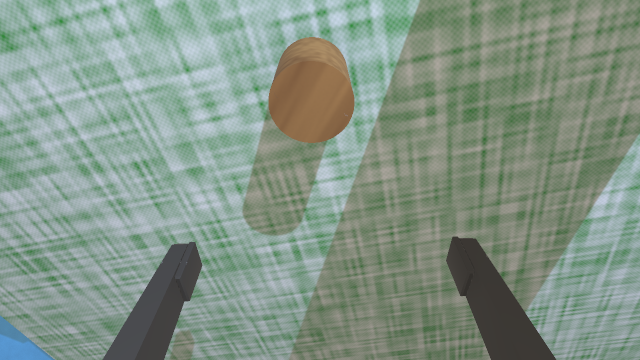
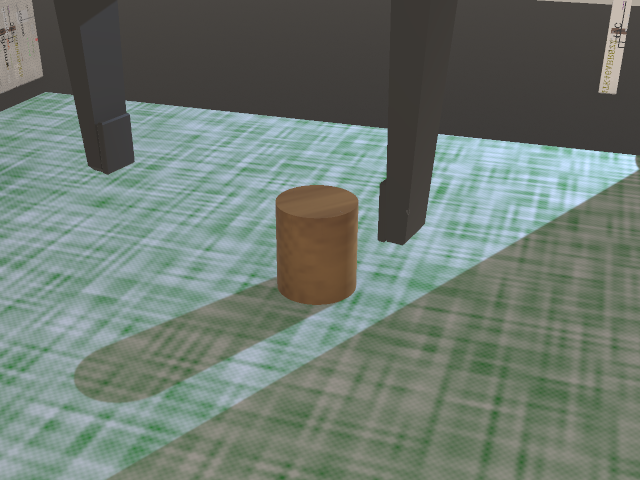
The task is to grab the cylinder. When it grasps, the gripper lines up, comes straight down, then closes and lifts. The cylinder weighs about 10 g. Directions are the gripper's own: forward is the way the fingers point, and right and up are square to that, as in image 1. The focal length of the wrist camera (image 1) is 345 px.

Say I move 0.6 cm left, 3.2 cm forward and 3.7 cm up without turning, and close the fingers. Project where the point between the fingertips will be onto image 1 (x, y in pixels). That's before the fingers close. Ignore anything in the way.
(303, 110)

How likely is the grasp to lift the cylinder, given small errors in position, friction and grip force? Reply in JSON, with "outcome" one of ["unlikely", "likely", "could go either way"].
{"outcome": "likely"}

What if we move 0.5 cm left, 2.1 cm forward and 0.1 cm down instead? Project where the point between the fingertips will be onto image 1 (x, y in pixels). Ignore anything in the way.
(310, 213)

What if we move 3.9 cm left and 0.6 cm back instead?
(202, 266)

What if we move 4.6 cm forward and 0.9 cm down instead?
(322, 190)
